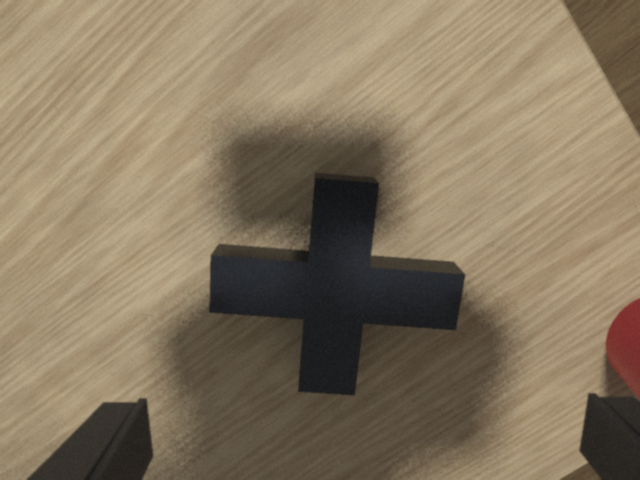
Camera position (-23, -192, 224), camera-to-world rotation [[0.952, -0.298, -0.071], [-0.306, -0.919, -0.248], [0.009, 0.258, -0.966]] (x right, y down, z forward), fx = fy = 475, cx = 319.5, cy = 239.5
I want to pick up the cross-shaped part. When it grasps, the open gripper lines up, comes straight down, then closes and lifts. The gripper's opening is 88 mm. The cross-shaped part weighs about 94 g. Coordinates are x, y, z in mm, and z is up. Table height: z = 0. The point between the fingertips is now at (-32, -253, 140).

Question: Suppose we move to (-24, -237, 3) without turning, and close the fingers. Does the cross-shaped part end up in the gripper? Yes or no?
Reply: Yes

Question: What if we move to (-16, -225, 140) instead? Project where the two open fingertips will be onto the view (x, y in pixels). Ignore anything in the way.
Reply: (169, 281) and (638, 277)

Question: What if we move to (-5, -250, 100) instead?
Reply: (281, 301) and (594, 298)

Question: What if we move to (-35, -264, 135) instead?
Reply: (163, 456) and (561, 451)

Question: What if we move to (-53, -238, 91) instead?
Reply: (120, 300) and (414, 297)

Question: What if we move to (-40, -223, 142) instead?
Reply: (43, 311) and (513, 306)
